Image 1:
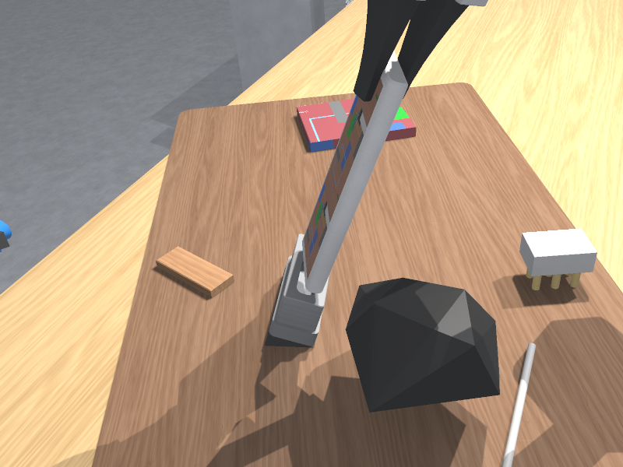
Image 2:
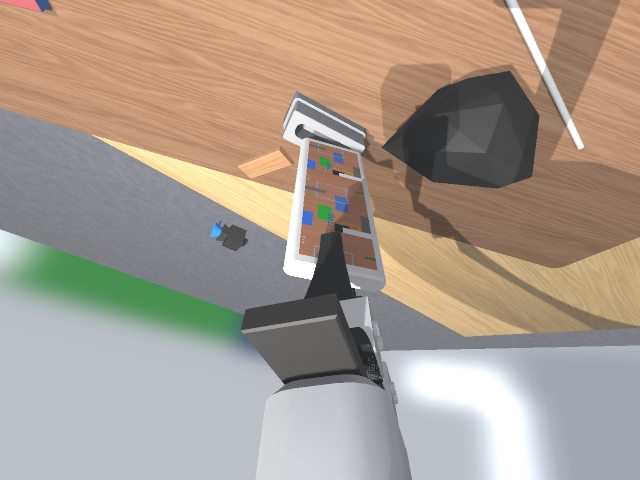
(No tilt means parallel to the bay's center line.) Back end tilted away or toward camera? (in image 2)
toward
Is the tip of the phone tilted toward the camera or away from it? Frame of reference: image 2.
away
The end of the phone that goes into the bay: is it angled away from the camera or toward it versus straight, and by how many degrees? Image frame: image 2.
Away from the camera, 3°
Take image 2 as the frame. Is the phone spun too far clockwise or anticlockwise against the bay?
anticlockwise
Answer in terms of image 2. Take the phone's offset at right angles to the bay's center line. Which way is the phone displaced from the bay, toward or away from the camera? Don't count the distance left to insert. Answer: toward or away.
away
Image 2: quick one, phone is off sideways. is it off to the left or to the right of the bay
to the right
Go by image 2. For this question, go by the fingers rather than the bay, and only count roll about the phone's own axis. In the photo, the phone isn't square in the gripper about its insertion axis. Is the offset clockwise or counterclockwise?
Clockwise
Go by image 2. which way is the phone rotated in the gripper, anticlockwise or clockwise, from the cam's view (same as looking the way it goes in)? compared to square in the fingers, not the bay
clockwise
